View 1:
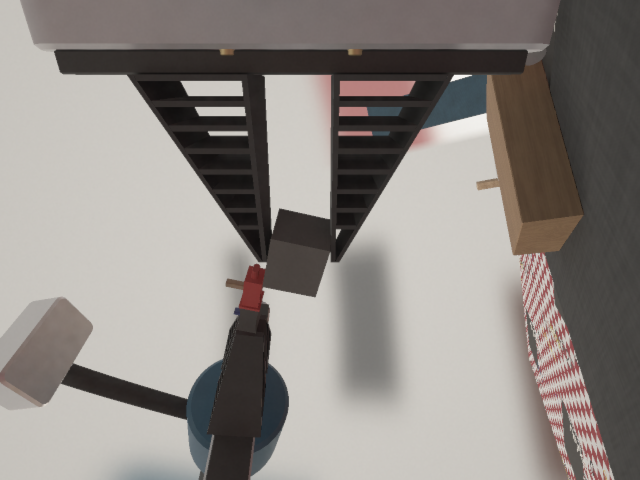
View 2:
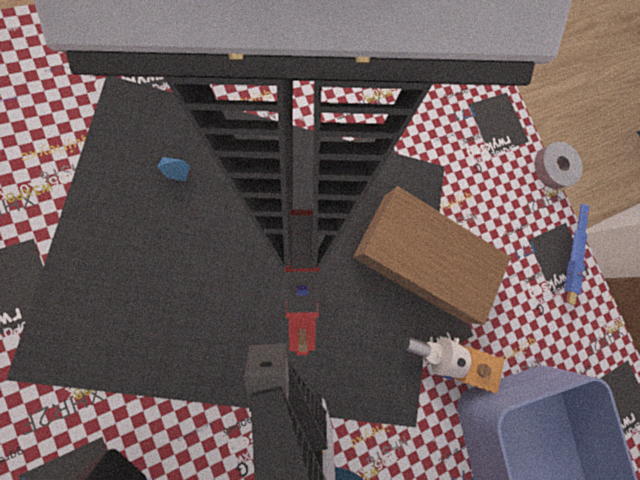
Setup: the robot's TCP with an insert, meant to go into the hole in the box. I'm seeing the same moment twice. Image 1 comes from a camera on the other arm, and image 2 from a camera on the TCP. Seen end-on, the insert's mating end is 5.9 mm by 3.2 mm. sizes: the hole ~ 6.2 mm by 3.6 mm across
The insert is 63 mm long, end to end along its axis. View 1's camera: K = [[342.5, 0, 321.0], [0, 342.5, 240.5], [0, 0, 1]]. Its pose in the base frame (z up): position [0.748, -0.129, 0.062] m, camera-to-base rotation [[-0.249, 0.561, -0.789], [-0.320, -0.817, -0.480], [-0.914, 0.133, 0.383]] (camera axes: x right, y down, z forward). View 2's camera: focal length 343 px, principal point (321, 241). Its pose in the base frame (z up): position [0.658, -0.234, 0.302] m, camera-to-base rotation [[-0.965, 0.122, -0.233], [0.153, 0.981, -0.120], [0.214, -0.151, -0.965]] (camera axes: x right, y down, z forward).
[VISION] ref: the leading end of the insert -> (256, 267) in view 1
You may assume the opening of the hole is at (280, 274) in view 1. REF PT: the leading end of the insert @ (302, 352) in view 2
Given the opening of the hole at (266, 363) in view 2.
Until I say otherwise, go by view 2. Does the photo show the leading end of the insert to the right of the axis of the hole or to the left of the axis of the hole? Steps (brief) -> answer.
Tip at (302, 352), hole at (266, 363)
Gap along the axis ≈ 16.3 mm
Pushed straight in, it lands at (303, 380)
Its miss has a component of 36.0 px to the right
Scale that way ≈ 2.2 px/mm
Offset = 36.0 / 2.2 = 16.4 mm
Answer: right
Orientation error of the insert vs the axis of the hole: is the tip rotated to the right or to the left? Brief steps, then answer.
Tip at (302, 352)
50 mm back along its center line: (302, 246)
If it were straight, that would be at (297, 246)
The difference has a component of 4.9 px to the right
At about 2.73 px/mm, that's 4.9 / 2.73 = 1.8 mm
Its rear end leans asin(1.8 / 50) = 2° that way, so its tip points to the left
Answer: left
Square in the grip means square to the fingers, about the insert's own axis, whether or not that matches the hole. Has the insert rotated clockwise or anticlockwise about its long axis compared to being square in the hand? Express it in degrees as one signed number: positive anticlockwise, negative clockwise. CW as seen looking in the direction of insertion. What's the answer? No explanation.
5
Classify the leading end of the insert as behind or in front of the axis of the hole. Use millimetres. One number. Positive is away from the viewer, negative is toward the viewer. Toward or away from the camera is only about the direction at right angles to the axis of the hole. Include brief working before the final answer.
View 2: tip at (302, 352), hole at (266, 363)
View 1: tip at (256, 267), hole at (280, 274)
Let g be the gap along the axis, d the offset away from view 2's camera, and s the offset to the right in view 2
s ≈ 16.4 mm
In view 2 it looks 2.0 mm out along the axis: 0.72 g + 0.69 d - 0.04 s = 2.0
In view 1 it looks -11.6 mm across the axis (right is positive): 1.0 d + 0.09 s = -11.6
Solving: g = 16.2 mm, d = -13.1 mm
Answer: -13.1
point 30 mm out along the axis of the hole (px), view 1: (270, 321)
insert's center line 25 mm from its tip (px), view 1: (251, 301)
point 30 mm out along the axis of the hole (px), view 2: (260, 311)
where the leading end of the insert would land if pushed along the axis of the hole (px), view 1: (260, 241)
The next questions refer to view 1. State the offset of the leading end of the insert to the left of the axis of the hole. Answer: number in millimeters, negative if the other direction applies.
10.6
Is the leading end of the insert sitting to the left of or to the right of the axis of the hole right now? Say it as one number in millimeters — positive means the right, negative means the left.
-10.6
